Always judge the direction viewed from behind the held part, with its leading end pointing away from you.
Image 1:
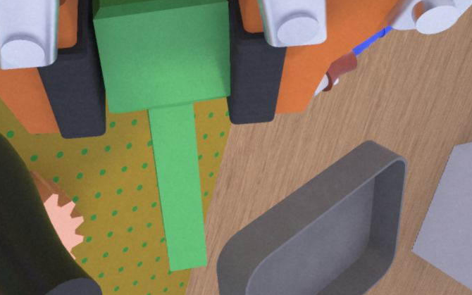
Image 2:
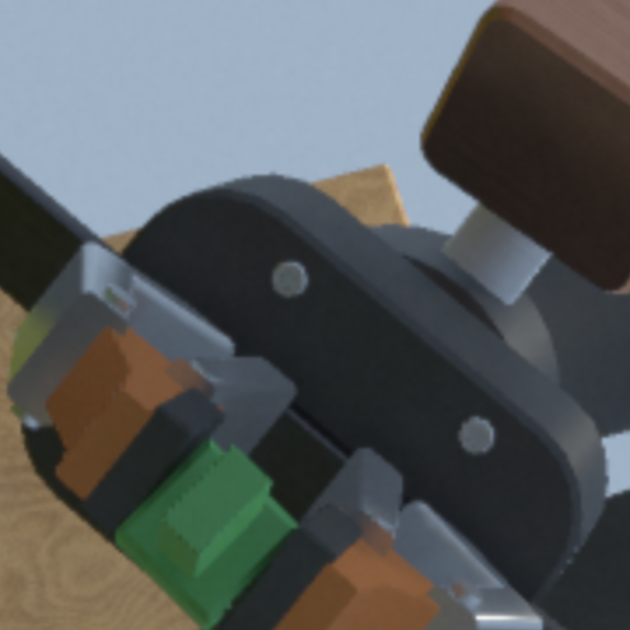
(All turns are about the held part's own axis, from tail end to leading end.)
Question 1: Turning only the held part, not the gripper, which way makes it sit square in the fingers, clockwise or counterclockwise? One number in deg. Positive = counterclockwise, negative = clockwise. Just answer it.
-4
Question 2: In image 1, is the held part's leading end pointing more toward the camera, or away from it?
Away
